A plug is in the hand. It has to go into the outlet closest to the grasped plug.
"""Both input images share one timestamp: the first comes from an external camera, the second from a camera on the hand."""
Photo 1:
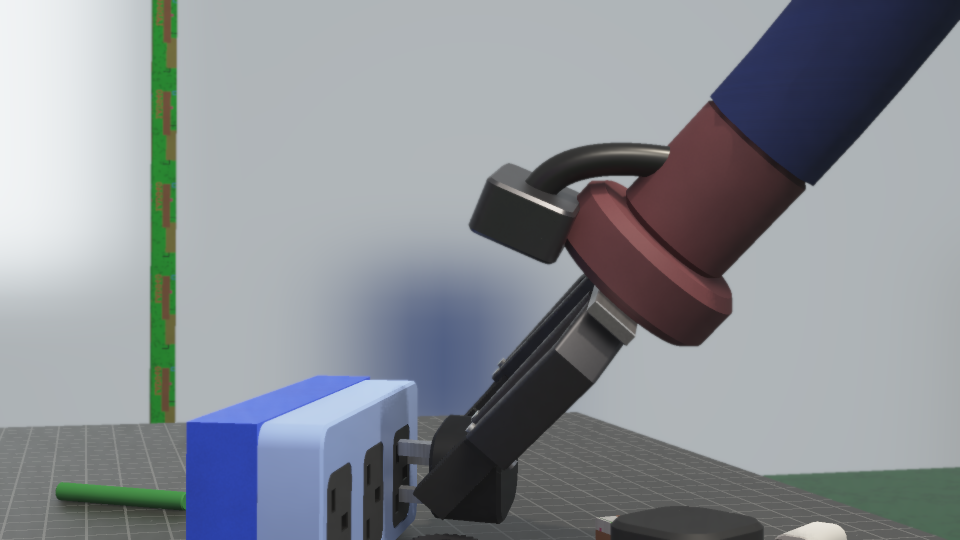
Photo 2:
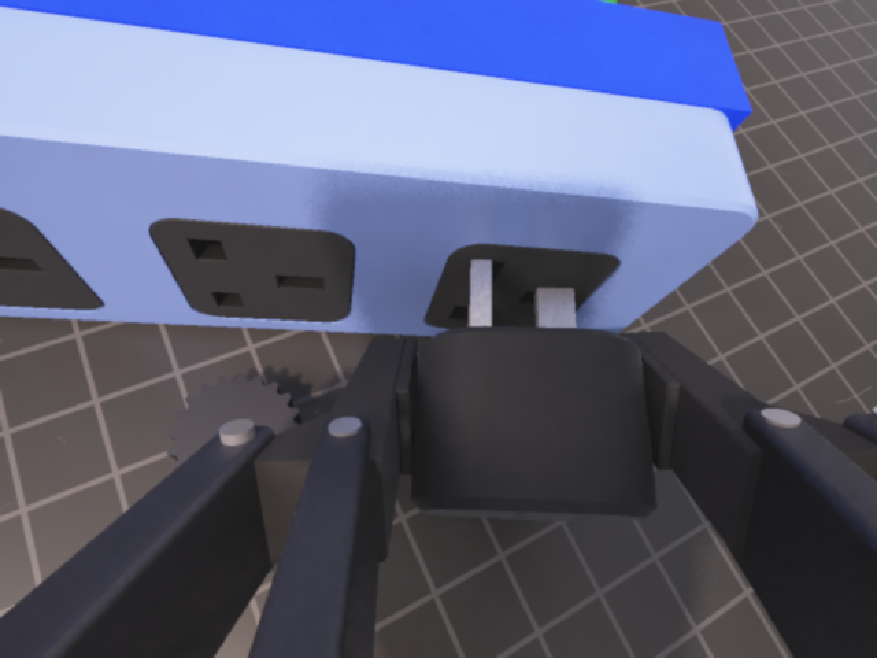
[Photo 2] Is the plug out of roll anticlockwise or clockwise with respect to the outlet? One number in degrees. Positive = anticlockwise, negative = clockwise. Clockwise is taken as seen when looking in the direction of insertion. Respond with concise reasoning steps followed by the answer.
Across its leading end, its midline runs from (469, 288) to (571, 290)
Matched to the outlet, that would run from (471, 283) to (568, 295)
So it's rolled about 13° anticlockwise
Answer: 13
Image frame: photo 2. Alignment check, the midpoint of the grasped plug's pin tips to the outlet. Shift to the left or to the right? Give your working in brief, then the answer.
Leading end at (520, 289), outlet at (512, 296)
Gap along the axis ≈ 1.2 mm
Pushed straight in, it lands at (520, 284)
Its miss has a component of 8.5 px to the right
Scale that way ≈ 4.34 px/mm
Offset = 8.5 / 4.34 = 2.0 mm
Answer: left
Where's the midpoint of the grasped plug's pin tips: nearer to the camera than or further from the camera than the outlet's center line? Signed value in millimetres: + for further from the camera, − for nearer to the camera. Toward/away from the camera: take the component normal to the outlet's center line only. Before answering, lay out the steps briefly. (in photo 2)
Photo 2: leading end at (520, 289), outlet at (512, 296)
Photo 1: leading end at (404, 462), outlet at (401, 475)
Let g be the gap along the axis, d the offset away from photo 2's camera, and s the offset to the right in photo 2
s ≈ 2.0 mm
In photo 2 it looks -1.4 mm out along the axis: 0.9 g + 0.44 d = -1.4
In photo 1 it looks -5.8 mm across the axis (down is positive): 0.86 d - 0.51 s = -5.8
Solving: g = 1.2 mm, d = -5.6 mm
Answer: -5.6
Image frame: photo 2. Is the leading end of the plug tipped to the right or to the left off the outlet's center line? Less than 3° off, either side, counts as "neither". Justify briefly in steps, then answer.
Leading end at (520, 289)
30 mm back along its center line: (523, 421)
If it were straight, that would be at (533, 420)
The difference has a component of 10.3 px to the left
At about 4.94 px/mm, that's 10.3 / 4.94 = 2.1 mm
Its tail end leans asin(2.1 / 30) = 4° that way, so its leading end points to the right
Answer: right
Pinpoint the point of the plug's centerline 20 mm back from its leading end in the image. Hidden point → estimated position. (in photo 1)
(447, 466)
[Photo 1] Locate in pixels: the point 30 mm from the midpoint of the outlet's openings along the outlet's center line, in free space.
(467, 477)
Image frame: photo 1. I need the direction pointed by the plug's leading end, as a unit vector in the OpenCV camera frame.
[-0.98, -0.05, 0.21]
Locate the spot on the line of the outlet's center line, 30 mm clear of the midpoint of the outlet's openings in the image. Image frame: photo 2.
(524, 421)
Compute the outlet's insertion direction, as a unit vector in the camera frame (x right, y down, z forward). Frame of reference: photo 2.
[-0.03, -0.92, 0.39]
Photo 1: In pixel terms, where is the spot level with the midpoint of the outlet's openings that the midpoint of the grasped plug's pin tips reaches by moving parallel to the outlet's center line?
(401, 462)
